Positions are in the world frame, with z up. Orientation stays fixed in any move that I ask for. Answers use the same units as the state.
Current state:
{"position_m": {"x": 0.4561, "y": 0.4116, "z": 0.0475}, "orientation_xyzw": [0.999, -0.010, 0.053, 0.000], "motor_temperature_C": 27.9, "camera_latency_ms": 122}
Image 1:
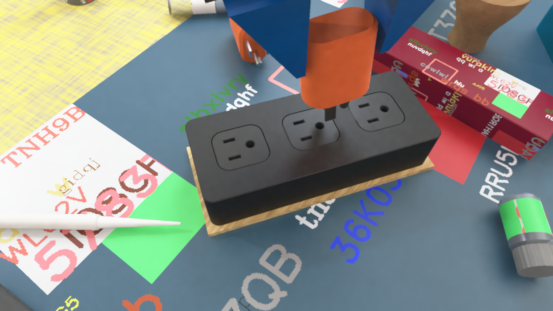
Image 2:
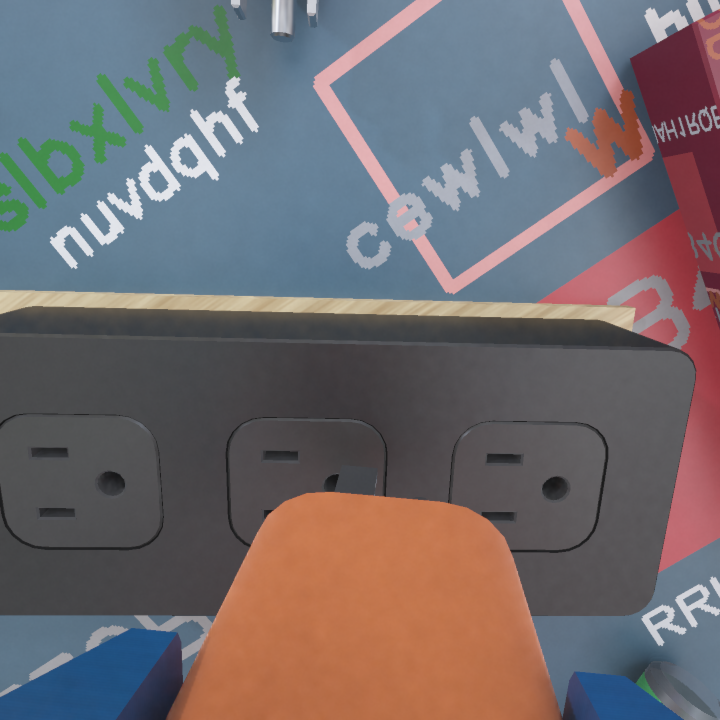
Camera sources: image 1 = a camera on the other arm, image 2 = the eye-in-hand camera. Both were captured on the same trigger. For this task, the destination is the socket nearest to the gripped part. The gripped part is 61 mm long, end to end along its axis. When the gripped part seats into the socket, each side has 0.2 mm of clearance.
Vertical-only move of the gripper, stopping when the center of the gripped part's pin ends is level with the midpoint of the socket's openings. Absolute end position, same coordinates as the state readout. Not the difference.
{"x": 0.4561, "y": 0.4116, "z": 0.0376}
